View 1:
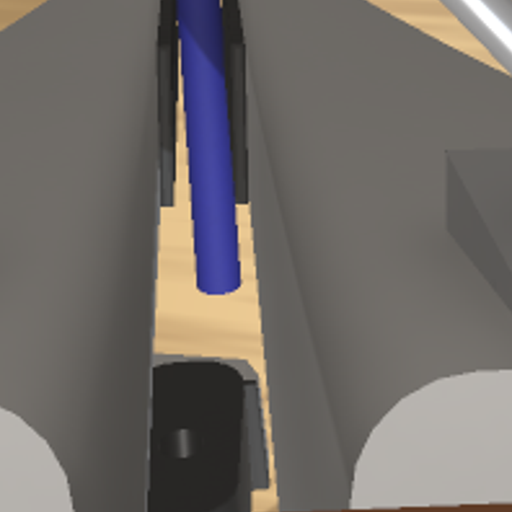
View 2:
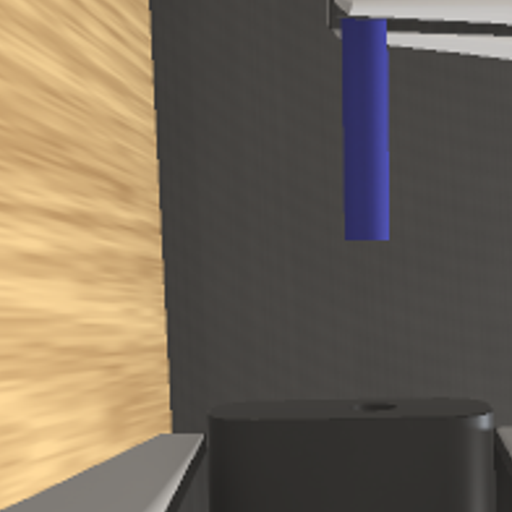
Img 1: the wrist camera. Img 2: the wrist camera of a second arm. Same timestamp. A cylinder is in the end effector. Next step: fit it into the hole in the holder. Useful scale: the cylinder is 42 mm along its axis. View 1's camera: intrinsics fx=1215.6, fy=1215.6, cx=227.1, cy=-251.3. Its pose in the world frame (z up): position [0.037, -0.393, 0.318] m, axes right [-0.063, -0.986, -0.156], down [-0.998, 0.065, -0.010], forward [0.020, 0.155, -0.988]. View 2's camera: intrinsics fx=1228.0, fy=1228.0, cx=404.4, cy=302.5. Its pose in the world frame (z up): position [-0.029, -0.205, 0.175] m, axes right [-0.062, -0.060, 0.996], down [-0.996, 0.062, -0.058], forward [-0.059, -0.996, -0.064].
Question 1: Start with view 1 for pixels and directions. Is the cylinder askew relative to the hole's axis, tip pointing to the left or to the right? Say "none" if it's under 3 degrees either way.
none

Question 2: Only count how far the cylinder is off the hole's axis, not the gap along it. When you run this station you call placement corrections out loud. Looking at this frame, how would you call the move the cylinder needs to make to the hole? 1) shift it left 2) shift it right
1
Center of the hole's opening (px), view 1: (181, 443)
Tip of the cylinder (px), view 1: (219, 284)
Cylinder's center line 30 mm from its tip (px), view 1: (202, 57)
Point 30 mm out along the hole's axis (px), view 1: (164, 218)
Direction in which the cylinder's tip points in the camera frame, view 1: [0.07, 1.00, 0.03]
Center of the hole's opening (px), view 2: (372, 407)
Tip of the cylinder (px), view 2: (367, 240)
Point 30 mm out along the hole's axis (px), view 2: (369, 165)
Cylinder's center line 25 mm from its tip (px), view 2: (364, 44)
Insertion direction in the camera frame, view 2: [0.01, 1.00, 0.06]
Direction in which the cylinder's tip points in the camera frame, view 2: [0.01, 1.00, 0.06]
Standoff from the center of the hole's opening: 20.8 mm
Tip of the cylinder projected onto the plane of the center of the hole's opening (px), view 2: (369, 400)
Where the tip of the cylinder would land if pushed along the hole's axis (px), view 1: (230, 440)

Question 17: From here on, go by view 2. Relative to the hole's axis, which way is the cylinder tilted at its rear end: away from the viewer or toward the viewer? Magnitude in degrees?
0 degrees
